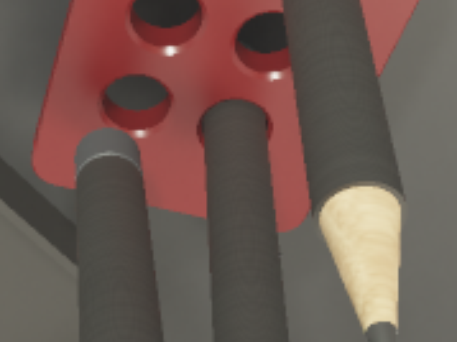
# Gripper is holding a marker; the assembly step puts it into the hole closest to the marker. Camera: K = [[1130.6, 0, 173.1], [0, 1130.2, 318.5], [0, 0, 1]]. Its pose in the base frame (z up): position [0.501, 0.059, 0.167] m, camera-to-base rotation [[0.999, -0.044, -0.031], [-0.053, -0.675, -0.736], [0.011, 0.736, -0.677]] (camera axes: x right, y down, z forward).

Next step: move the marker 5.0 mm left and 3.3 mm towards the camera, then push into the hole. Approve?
No. That move goes the wrong way. Swing the marker's back end 3 degrees left and 12 degrees away from the camera, pivoting on its leading end. Shift the marker 5.0 mm right and 3.3 mm towards the camera. Then push it straight in.
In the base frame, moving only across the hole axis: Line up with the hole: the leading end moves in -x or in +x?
+x
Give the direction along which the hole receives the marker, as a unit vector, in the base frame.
[0.00, 0.00, -1.00]
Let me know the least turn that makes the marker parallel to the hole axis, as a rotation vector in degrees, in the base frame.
[11, -5, 0]
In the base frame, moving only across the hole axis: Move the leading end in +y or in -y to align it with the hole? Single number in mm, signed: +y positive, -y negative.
2.7
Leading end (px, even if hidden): [107, 155]
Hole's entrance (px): [136, 106]
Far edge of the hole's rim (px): [135, 133]
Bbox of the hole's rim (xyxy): [102, 77, 170, 133]
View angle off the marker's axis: 28 degrees
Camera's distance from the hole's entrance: 21.2 cm
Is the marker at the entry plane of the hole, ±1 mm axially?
No
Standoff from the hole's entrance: 10.3 mm
